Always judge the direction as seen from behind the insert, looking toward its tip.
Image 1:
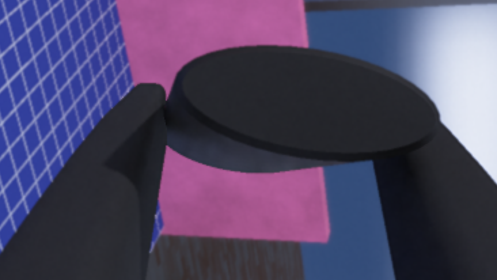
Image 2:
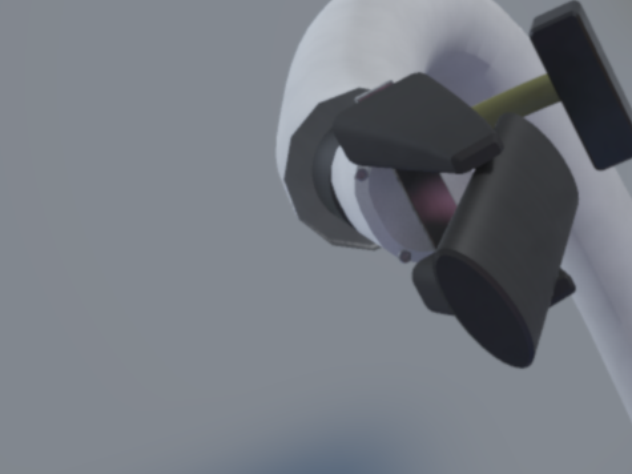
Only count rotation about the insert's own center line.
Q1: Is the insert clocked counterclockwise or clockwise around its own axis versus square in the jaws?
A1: clockwise
